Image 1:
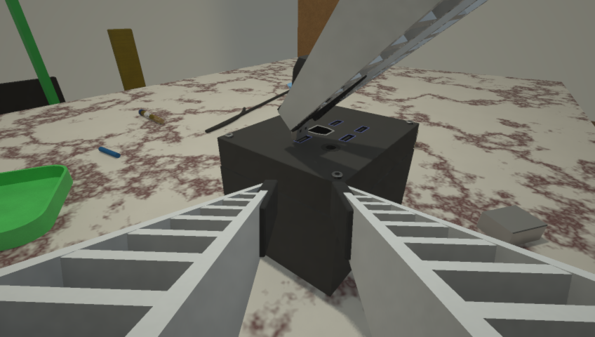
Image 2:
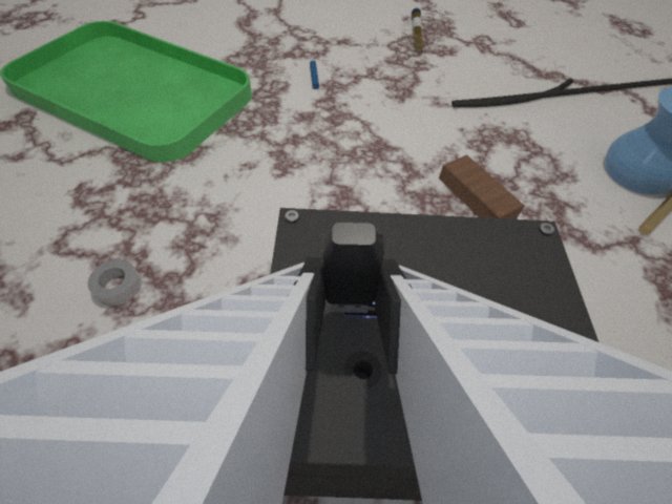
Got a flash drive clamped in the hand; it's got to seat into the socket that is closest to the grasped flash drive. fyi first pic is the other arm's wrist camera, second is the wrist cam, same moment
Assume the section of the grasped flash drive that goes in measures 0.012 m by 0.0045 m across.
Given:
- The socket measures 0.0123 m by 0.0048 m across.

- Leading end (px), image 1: [299, 136]
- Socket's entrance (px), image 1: [303, 138]
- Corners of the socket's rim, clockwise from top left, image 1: [294, 140], [305, 135], [311, 137], [300, 142]
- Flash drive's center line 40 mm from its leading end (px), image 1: [306, 71]
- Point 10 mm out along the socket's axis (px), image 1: [303, 124]
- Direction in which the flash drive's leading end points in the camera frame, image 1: [-0.08, 0.81, 0.59]
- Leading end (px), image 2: [349, 306]
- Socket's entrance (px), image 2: [362, 309]
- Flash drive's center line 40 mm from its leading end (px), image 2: [352, 248]
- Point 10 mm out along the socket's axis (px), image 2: [365, 294]
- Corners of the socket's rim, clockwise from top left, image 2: [344, 302], [380, 304], [380, 316], [344, 314]
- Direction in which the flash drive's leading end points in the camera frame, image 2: [0.00, 0.48, 0.88]
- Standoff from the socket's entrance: 3 mm
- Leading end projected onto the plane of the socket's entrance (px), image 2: [348, 310]
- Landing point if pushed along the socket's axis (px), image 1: [299, 141]
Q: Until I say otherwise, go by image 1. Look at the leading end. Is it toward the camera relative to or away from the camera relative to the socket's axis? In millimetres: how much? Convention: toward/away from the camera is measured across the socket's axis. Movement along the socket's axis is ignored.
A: Toward, 4 mm
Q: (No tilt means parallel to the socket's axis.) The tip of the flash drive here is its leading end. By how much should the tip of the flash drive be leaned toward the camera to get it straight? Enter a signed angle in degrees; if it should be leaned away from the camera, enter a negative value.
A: 6°
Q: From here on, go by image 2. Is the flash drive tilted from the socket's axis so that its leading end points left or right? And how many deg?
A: Right, 1°
